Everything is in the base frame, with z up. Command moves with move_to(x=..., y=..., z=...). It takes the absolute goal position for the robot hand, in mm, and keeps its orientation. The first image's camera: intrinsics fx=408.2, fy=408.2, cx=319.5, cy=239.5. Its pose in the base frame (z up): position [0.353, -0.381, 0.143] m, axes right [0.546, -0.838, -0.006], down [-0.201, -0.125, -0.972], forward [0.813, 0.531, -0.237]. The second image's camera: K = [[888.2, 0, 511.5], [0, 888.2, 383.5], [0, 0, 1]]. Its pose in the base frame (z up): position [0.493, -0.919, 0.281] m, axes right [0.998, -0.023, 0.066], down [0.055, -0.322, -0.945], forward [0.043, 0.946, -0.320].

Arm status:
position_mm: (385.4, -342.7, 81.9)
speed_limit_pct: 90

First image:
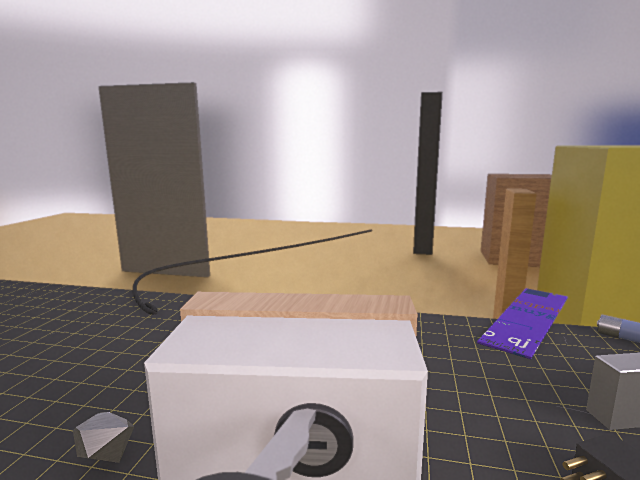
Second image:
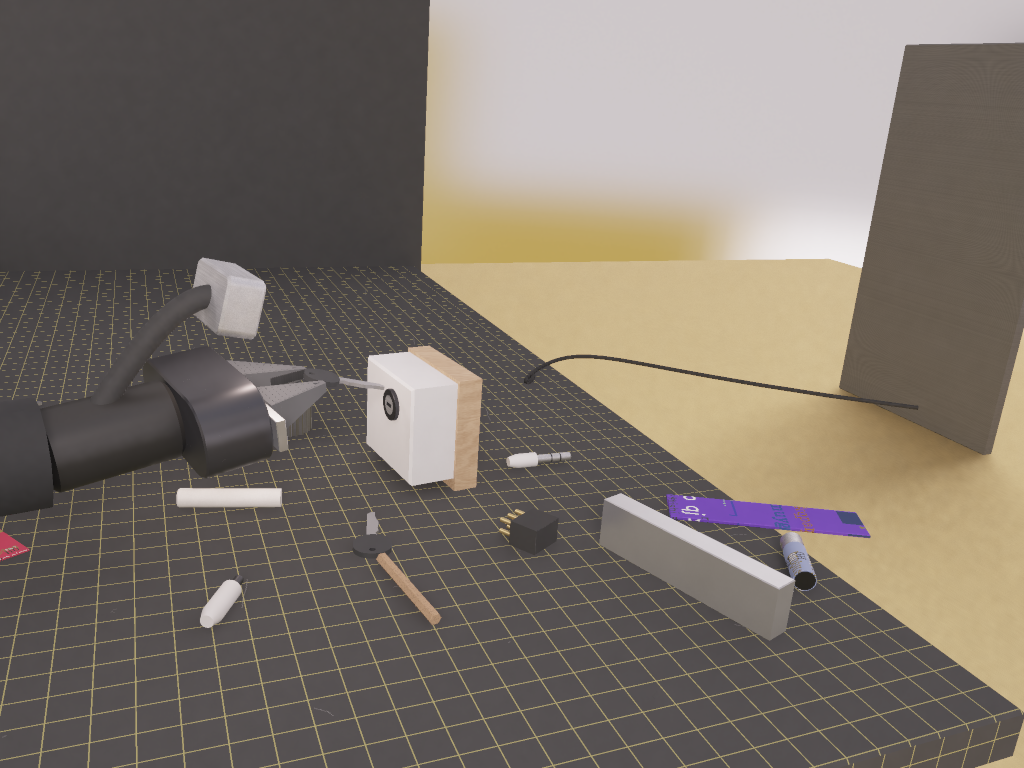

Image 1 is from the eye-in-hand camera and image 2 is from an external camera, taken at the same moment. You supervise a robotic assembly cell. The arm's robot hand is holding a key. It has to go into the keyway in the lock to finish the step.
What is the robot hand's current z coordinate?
81.9 mm
